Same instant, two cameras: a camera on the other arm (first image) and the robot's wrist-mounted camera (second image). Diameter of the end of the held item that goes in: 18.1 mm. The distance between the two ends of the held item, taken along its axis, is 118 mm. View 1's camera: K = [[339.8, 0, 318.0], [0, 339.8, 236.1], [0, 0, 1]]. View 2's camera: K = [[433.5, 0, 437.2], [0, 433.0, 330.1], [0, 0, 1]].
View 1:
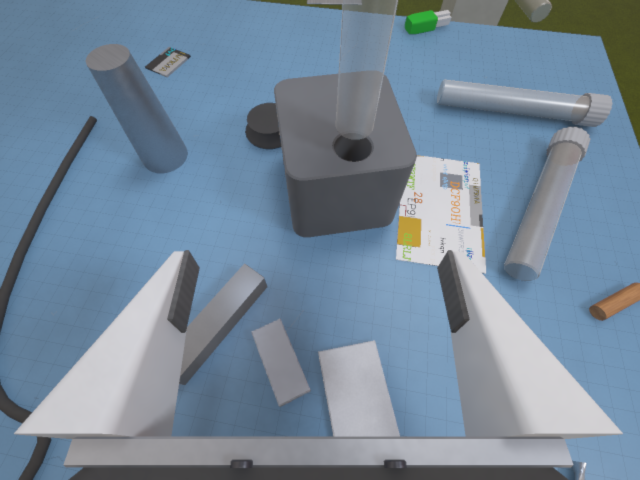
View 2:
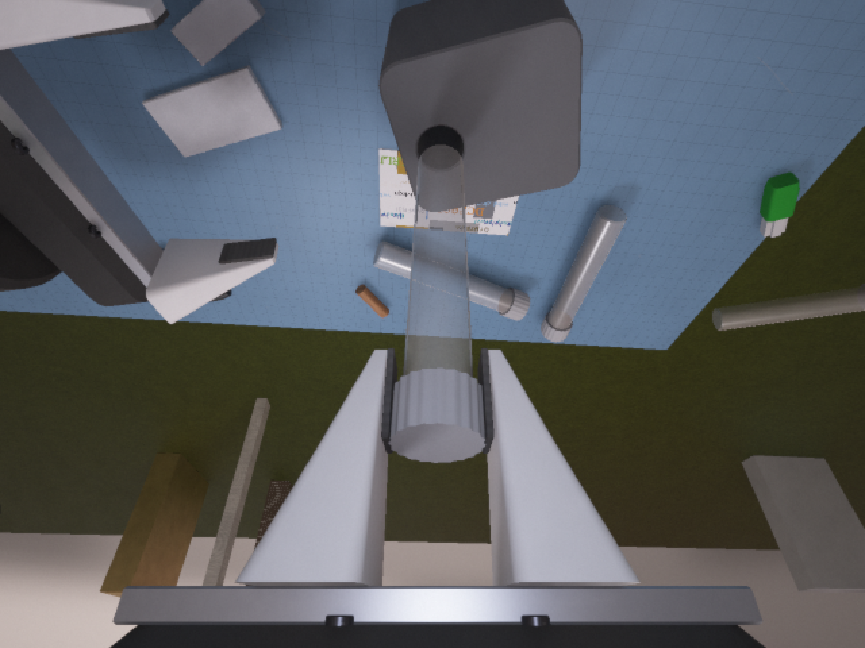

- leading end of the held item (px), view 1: (354, 126)
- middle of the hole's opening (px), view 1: (353, 145)
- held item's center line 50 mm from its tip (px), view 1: (367, 19)
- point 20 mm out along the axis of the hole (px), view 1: (357, 115)
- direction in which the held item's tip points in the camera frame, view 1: [0.00, 0.46, 0.89]
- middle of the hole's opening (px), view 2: (440, 149)
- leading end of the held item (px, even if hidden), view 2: (440, 164)
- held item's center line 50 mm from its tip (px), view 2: (439, 248)
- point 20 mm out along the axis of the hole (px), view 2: (440, 176)
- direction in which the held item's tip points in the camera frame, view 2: [0.01, -0.79, 0.62]
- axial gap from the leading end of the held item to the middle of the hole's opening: 12.8 mm
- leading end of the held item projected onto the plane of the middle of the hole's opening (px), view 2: (440, 148)
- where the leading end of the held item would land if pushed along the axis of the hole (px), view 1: (351, 145)
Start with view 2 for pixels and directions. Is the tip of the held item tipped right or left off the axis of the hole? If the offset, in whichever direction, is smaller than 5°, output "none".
none
